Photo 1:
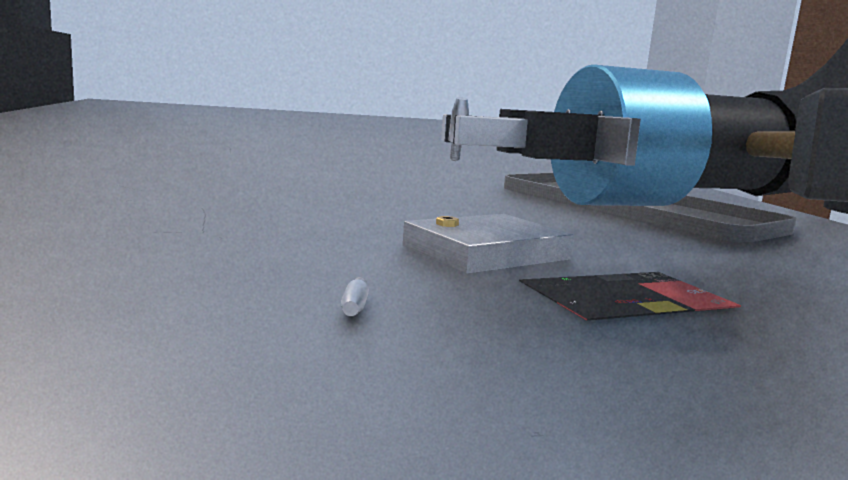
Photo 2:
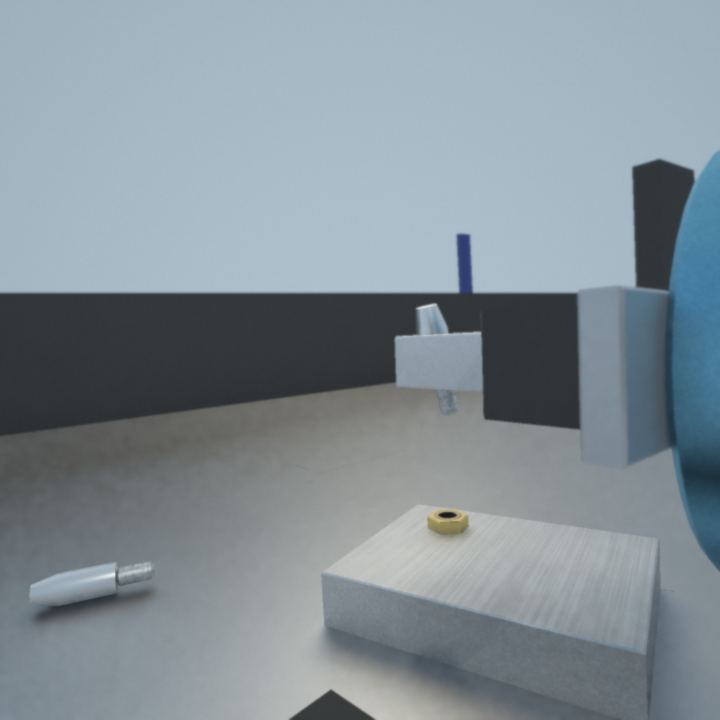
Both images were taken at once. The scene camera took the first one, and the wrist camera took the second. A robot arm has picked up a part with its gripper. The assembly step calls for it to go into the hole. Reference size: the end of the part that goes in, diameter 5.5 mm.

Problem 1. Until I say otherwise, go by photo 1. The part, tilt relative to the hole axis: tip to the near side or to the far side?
far side
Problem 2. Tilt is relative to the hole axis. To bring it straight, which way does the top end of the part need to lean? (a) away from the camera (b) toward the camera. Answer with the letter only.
a
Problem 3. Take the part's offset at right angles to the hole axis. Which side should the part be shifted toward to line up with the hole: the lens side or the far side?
the lens side
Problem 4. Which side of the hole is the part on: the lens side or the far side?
the far side
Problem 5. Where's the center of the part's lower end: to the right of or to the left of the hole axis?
right
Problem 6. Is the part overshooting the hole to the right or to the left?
right
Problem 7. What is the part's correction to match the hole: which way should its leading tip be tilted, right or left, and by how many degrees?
Right, 2 degrees
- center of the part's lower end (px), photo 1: [454, 160]
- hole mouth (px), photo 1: [447, 218]
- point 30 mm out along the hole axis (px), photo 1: [452, 163]
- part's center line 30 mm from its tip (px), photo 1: [461, 105]
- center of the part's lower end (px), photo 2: [450, 413]
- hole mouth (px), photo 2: [447, 515]
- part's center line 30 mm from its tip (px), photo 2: [429, 318]
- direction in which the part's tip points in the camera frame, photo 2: [0.24, 0.96, 0.15]
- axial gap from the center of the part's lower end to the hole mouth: 31.8 mm
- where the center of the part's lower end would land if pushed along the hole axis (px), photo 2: [455, 515]
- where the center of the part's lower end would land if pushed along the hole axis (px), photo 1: [449, 217]
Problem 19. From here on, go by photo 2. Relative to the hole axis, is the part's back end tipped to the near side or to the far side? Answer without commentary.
near side
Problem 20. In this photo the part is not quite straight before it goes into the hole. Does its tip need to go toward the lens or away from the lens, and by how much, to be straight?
Toward the lens, 7°
